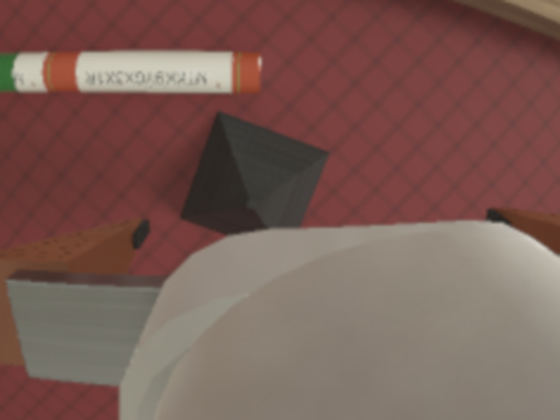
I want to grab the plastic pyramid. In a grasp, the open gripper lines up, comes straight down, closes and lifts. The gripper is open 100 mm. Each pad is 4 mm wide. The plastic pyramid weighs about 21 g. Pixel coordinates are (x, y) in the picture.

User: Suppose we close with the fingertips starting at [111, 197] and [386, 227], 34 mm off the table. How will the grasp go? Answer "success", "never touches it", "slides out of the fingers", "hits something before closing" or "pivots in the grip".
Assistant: never touches it
